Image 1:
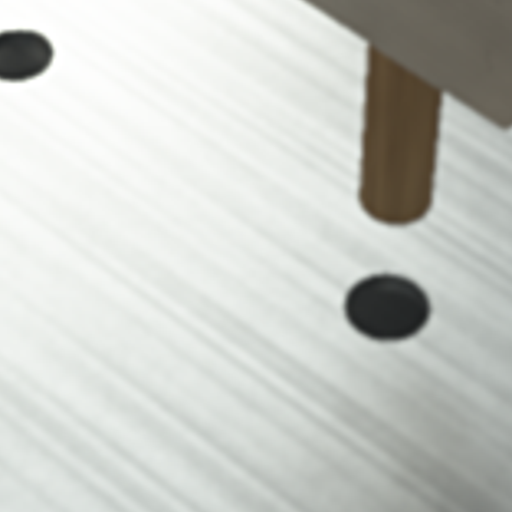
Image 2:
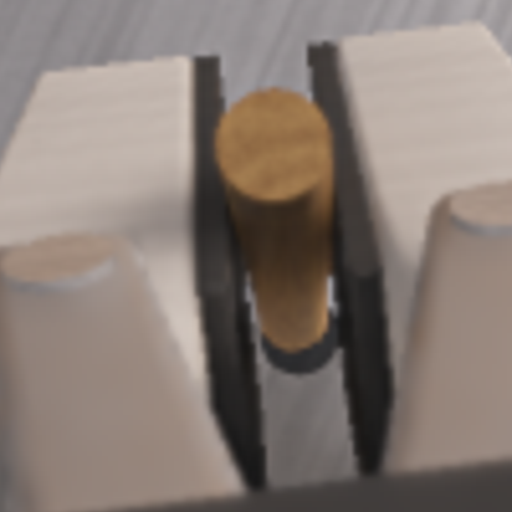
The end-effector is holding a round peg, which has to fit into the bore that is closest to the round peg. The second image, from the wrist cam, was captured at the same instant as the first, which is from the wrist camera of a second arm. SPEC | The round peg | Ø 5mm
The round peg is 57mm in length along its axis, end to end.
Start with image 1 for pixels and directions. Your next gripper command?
It's lined up and straight, so push it straight in.
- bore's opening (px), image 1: x=387, y=307
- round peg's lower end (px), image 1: x=395, y=197
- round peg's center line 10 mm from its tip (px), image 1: x=403, y=91
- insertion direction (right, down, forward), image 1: [0.00, 0.64, 0.76]
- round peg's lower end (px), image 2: x=293, y=315
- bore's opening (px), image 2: x=299, y=334
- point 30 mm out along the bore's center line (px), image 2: x=293, y=276
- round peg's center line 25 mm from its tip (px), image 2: x=287, y=260
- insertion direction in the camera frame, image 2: [-0.03, 0.25, 0.97]
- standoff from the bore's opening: 12.0 mm
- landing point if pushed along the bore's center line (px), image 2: x=295, y=335
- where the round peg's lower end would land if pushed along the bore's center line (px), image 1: x=386, y=310

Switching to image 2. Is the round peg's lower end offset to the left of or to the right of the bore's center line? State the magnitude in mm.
left, 0.3 mm
